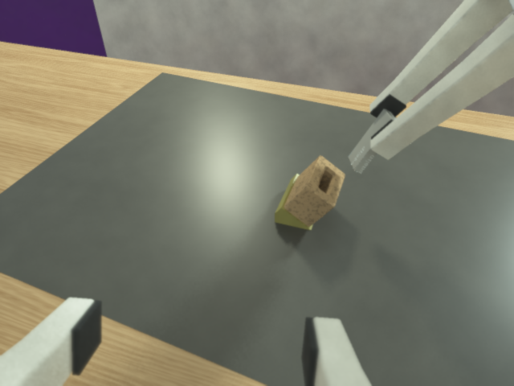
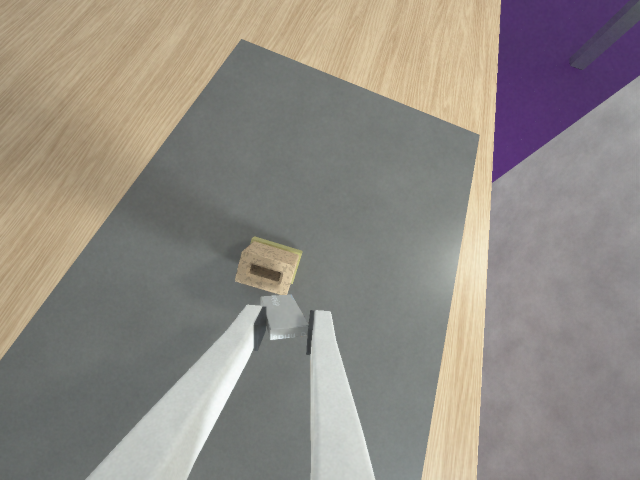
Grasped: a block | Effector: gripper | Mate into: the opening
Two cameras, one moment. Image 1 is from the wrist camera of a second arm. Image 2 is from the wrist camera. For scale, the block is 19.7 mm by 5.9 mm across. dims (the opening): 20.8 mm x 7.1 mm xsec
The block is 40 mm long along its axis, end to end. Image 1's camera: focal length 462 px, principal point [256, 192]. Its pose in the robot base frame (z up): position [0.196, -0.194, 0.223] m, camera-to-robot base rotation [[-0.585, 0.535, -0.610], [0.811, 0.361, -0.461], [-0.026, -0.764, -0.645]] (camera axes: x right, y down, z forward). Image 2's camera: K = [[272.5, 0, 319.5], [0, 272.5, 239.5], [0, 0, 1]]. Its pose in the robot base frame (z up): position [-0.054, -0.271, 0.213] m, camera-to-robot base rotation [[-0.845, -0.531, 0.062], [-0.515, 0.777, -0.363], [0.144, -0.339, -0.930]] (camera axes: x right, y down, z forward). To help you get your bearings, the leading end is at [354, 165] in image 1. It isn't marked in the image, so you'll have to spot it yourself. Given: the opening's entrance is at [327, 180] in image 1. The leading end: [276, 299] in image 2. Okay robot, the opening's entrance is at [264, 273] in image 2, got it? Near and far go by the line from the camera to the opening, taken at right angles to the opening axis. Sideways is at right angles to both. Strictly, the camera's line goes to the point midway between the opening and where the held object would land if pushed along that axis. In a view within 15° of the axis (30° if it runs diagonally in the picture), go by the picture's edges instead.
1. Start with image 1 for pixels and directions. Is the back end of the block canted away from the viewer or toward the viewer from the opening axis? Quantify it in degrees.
16° away
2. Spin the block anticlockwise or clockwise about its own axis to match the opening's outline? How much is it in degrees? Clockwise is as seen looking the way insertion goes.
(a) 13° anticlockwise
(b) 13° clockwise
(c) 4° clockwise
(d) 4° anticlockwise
b
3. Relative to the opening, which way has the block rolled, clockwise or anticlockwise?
anticlockwise
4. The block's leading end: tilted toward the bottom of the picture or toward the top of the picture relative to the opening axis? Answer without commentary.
down
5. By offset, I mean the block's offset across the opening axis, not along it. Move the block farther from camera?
No
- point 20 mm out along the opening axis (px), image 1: [346, 163]
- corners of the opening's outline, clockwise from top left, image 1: [326, 167], [334, 174], [327, 192], [319, 186]
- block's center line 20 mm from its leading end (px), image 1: [372, 141]
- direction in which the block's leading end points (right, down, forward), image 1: [-0.50, 0.75, 0.43]
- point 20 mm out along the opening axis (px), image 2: [257, 285]
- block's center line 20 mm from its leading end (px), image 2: [282, 314]
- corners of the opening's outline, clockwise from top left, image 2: [250, 264], [280, 273], [278, 283], [248, 274]
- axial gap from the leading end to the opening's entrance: 0.0135 m
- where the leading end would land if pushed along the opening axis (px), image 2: [279, 290]
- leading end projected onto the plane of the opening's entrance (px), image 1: [341, 176]
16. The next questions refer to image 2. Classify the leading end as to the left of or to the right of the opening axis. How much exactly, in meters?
0.0144 m right
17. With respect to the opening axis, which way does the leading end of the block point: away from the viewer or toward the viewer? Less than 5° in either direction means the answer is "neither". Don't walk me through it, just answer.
away
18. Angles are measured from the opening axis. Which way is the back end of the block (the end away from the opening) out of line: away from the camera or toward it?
Toward it
